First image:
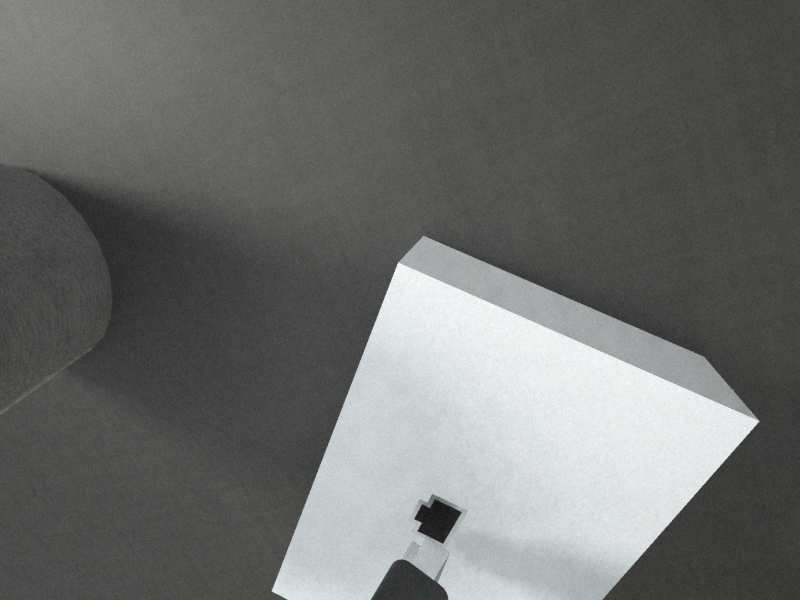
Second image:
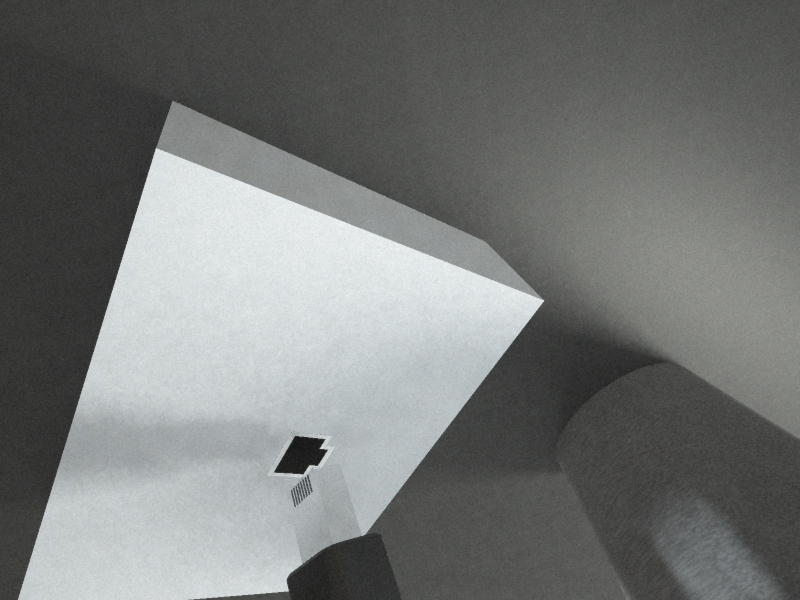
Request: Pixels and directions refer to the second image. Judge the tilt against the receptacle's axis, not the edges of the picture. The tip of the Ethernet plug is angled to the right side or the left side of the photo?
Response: It is angled to the left side.

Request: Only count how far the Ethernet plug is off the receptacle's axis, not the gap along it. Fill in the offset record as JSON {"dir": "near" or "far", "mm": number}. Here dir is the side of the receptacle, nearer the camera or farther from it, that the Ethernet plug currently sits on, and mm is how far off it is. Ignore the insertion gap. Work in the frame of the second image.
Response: {"dir": "near", "mm": 3.6}

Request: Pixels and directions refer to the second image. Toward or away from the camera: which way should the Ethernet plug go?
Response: Away from the camera

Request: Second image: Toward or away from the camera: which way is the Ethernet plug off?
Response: Toward the camera

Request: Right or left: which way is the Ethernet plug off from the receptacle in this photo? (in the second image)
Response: It's off to the right.

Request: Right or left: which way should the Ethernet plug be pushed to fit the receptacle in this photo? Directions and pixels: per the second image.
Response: It should be pushed to the left.

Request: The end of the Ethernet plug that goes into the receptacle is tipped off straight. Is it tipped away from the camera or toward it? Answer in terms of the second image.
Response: toward

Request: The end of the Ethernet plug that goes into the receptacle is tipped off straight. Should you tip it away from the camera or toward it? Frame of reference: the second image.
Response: away

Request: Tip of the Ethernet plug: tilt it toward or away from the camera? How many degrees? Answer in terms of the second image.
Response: Away, 17°
